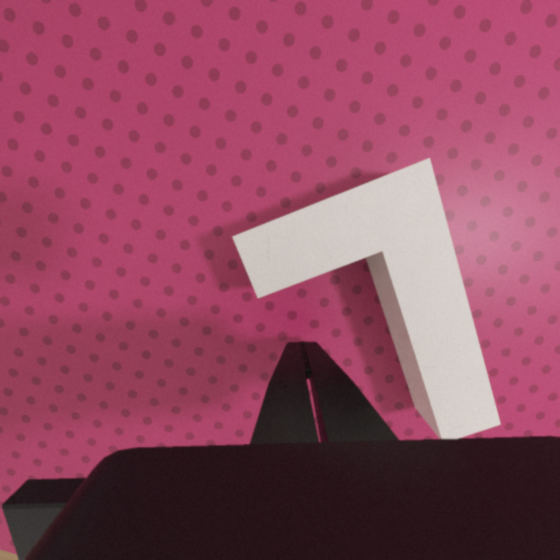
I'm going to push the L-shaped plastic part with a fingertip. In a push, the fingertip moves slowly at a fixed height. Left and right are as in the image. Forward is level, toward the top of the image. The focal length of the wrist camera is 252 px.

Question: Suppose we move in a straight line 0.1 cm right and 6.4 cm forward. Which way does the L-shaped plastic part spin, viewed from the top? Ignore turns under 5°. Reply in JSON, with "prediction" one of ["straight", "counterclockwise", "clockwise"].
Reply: {"prediction": "clockwise"}

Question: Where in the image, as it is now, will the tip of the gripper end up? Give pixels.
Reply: [305, 224]

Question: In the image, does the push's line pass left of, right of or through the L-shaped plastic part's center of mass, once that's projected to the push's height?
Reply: Left of it

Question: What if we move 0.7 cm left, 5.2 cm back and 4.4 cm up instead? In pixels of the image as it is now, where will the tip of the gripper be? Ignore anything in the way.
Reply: [291, 510]

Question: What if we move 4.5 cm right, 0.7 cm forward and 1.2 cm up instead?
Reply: [395, 341]

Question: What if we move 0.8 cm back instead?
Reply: [301, 358]
